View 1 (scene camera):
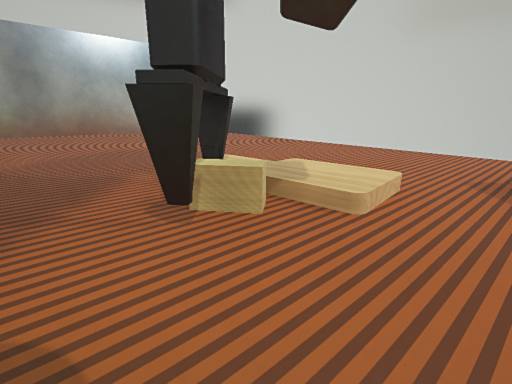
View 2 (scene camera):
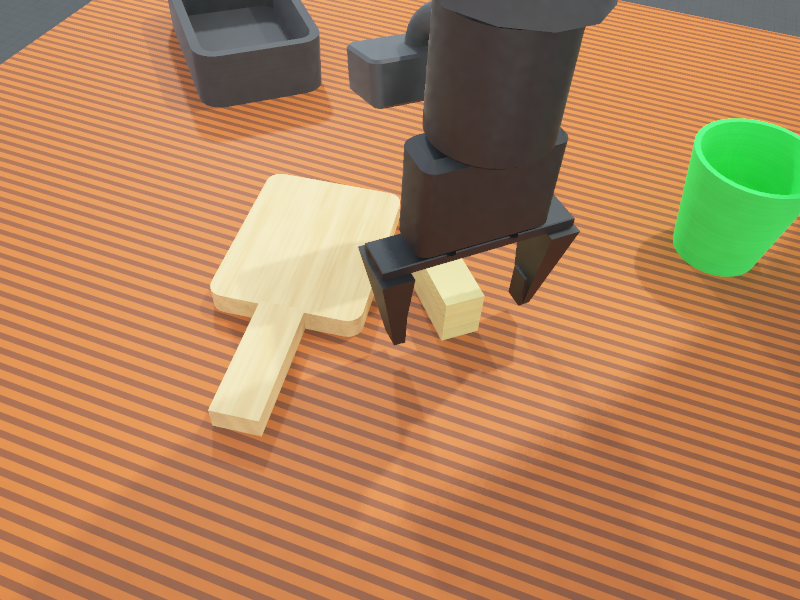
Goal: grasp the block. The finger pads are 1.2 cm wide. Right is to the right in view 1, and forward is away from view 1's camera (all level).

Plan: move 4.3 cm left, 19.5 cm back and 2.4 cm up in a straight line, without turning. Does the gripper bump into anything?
Yes
